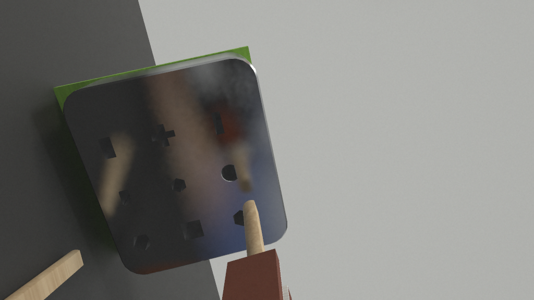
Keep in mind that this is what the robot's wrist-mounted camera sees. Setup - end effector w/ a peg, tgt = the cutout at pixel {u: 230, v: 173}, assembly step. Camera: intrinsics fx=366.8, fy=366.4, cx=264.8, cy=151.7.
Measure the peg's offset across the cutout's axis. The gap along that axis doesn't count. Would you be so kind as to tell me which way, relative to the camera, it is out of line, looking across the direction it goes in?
Away from the camera

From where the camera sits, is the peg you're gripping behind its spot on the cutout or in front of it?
Behind

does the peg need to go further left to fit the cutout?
yes

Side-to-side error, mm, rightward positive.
8 mm

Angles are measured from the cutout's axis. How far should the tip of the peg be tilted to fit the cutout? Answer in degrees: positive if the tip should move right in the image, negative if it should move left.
-2°

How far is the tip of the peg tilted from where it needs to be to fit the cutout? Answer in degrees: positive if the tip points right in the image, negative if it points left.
+2°

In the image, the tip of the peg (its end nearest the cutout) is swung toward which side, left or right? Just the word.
right

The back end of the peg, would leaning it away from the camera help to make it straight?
Yes
